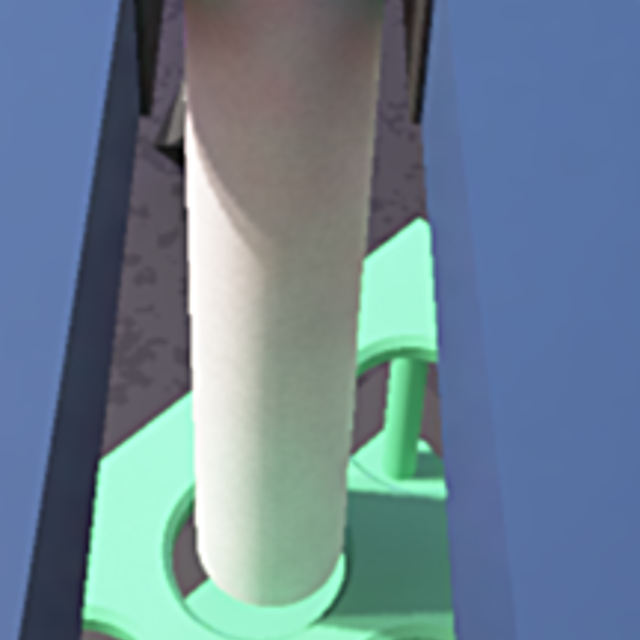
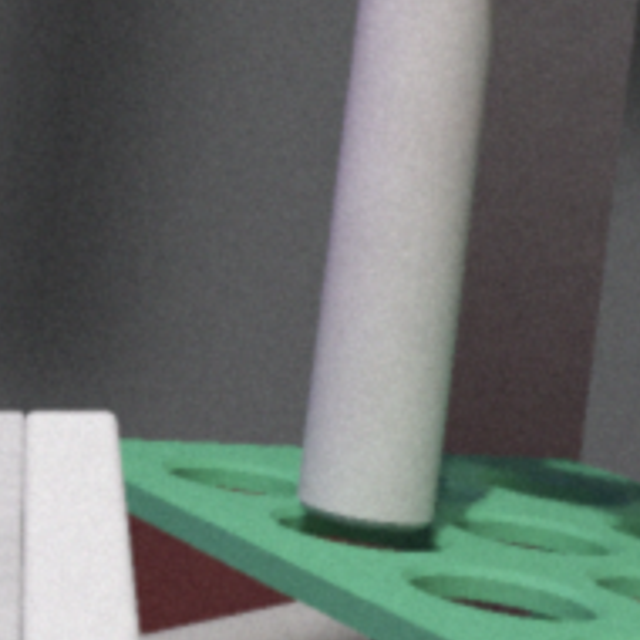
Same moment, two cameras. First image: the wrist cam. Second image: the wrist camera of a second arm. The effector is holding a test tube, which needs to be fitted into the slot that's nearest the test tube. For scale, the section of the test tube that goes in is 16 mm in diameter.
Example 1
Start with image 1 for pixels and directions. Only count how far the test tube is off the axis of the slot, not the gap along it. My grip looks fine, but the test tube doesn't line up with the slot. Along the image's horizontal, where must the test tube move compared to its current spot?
To the left of it.
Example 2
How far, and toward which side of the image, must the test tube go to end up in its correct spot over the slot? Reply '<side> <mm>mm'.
left 1.4mm
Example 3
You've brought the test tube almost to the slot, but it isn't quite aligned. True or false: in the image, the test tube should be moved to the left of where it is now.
True
